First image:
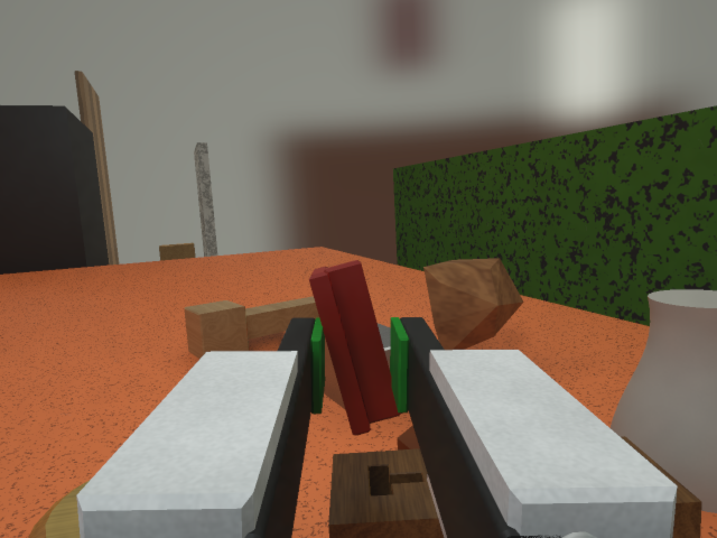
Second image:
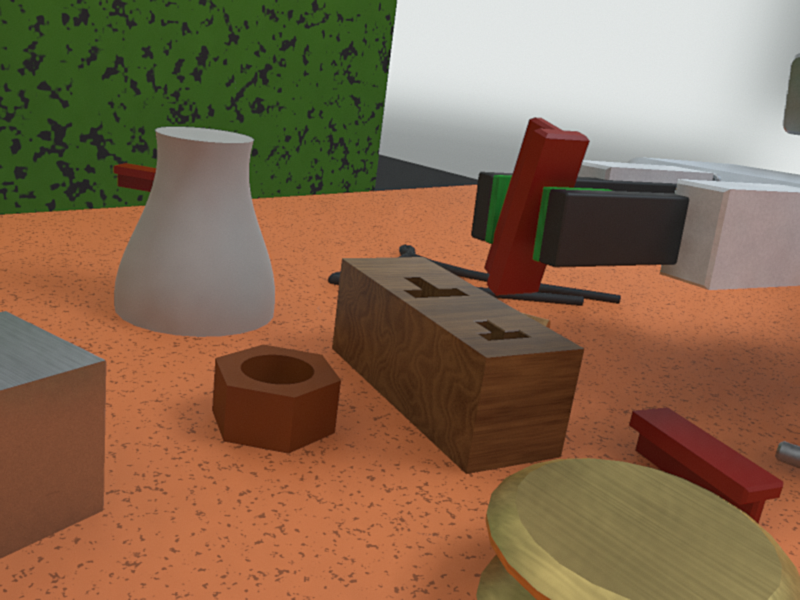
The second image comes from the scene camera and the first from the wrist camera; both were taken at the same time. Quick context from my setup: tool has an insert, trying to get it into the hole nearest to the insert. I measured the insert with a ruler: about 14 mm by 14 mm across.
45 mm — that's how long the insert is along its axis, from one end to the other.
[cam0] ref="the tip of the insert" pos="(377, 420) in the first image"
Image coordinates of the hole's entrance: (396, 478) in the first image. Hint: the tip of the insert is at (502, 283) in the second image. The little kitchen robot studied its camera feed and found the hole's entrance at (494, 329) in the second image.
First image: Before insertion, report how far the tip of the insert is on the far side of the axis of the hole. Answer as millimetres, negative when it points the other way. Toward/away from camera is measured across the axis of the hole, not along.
3.5
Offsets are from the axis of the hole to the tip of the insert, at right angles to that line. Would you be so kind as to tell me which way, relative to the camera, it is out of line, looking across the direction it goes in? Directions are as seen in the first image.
Away from the camera
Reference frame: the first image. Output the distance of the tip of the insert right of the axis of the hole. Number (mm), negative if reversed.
-4.4
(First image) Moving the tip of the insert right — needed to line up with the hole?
Yes
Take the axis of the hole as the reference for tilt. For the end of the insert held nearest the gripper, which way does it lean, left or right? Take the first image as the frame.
left
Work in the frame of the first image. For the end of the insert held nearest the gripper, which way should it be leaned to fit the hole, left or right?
right
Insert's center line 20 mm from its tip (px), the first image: (358, 353)
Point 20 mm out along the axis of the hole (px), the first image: (392, 409)
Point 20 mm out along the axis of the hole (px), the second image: (506, 262)
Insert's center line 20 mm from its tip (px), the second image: (523, 217)
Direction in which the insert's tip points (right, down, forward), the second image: [-0.22, 0.86, 0.47]
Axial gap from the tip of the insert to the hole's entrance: 15.6 mm
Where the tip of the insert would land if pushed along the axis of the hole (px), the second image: (492, 335)
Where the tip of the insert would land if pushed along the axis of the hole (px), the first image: (379, 471)
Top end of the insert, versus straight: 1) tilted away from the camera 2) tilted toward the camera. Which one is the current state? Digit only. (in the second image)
2
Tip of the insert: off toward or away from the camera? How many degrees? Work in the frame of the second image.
Away, 10°
